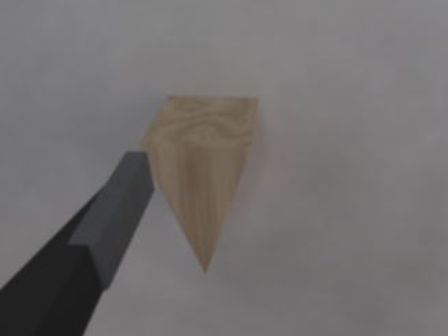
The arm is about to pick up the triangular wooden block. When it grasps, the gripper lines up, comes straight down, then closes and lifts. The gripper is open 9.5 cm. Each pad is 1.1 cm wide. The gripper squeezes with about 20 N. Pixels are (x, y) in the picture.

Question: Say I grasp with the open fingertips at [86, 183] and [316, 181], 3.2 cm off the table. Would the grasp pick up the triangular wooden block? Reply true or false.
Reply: true
